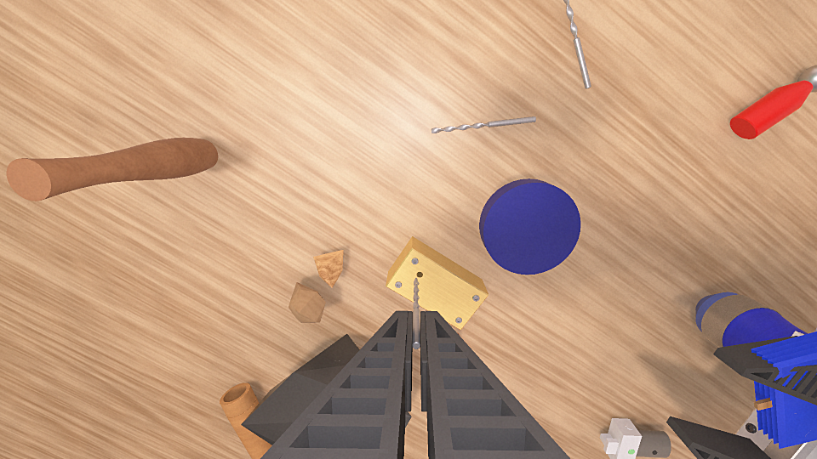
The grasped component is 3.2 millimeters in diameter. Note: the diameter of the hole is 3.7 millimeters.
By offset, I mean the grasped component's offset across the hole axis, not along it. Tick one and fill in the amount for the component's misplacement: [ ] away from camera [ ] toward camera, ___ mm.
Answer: Toward camera, 2.1 mm

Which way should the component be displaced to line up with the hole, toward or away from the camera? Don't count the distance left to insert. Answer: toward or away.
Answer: away

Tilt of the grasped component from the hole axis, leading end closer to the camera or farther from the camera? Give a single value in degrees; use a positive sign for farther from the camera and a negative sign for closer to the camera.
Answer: 0

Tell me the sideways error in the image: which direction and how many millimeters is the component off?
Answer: Left, 1.8 mm

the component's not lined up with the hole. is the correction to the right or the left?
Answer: to the right

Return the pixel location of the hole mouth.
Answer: (419, 274)

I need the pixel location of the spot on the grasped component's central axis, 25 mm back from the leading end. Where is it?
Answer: (416, 303)

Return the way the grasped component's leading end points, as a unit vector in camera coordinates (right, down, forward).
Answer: [0.02, -0.29, 0.96]

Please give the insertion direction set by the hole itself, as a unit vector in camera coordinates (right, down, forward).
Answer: [0.01, -0.29, 0.96]

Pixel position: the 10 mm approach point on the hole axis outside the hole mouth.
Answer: (419, 282)

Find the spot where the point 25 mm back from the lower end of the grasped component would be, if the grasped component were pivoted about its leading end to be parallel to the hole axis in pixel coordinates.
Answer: (416, 303)

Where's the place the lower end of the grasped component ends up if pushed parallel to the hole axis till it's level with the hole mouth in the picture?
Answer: (416, 271)
